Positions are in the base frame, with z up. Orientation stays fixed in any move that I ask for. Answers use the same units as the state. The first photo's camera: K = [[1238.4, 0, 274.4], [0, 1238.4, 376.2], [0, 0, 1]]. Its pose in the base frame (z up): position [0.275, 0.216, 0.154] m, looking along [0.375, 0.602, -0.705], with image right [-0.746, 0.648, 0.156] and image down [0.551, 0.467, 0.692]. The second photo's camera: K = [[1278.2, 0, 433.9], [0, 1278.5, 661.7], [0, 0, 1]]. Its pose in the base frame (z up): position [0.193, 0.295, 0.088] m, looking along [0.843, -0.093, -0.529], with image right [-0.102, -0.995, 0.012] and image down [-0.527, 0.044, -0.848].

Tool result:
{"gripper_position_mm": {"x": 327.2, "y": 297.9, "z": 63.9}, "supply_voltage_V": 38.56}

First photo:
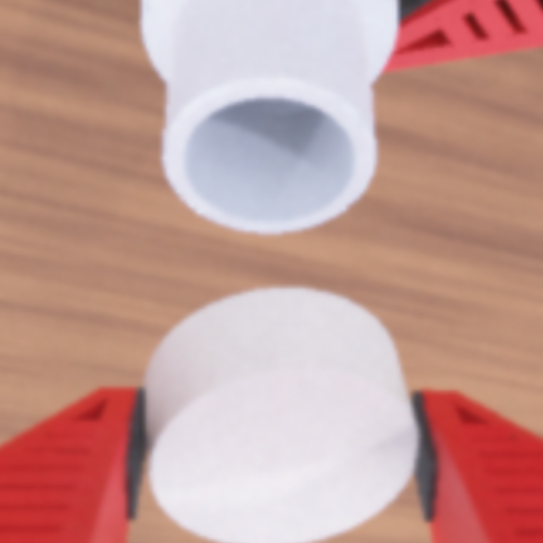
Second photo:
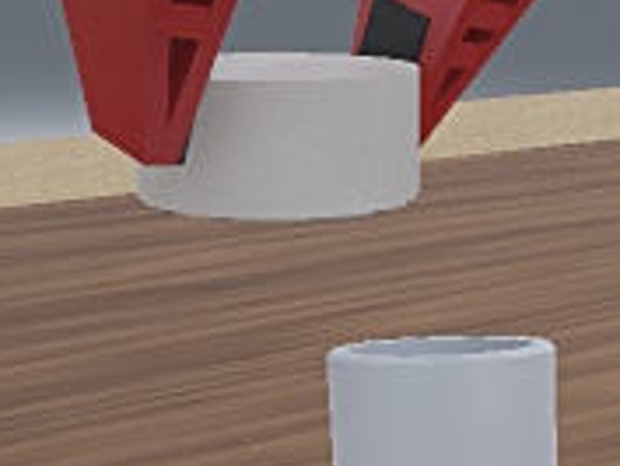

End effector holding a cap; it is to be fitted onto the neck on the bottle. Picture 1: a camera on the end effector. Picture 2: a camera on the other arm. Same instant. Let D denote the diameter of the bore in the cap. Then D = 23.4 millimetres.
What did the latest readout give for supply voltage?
38.56 V
